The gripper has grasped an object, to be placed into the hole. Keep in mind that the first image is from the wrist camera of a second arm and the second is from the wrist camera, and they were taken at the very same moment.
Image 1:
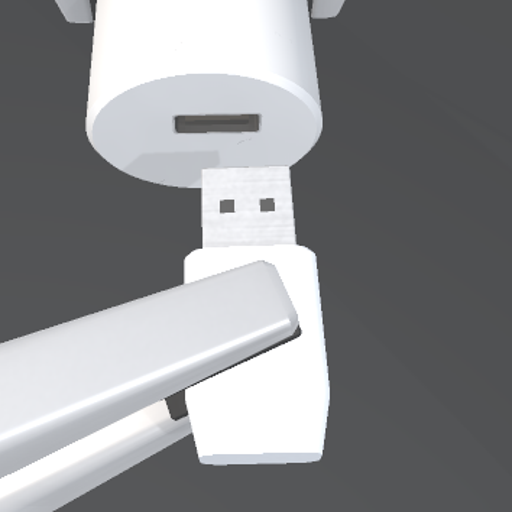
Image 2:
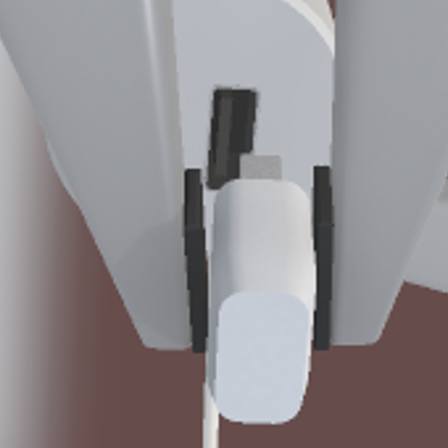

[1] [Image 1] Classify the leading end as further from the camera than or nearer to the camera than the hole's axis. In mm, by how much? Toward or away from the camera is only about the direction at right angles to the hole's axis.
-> Nearer, 2.8 mm

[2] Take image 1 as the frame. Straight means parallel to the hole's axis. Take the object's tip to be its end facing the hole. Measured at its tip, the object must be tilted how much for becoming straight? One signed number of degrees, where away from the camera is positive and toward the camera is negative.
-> +2°

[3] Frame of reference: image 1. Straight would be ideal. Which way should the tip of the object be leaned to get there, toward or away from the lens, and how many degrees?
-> Away from the lens, 2°

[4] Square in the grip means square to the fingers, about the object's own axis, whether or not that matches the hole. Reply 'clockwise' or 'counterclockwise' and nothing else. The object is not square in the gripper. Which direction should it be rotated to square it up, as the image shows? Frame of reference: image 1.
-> counterclockwise

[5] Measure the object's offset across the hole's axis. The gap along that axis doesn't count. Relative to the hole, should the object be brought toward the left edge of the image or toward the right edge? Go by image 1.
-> It should be brought toward the left edge.

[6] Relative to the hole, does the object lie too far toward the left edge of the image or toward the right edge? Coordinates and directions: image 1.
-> It lies too far toward the right edge.
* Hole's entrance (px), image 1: (217, 123)
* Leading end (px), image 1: (245, 173)
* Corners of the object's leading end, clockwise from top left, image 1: (201, 167), (289, 164), (287, 178), (202, 181)
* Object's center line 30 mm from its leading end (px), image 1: (257, 413)
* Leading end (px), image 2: (257, 204)
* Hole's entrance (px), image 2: (231, 140)
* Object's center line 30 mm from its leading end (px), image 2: (260, 334)
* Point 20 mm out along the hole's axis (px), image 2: (237, 211)
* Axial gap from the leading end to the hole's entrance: 9.7 mm
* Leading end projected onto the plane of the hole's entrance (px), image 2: (253, 170)
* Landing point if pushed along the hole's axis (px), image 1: (241, 112)

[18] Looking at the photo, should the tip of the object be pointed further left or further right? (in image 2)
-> It should be pointed further left.

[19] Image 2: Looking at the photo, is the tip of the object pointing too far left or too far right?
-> It's pointing too far right.
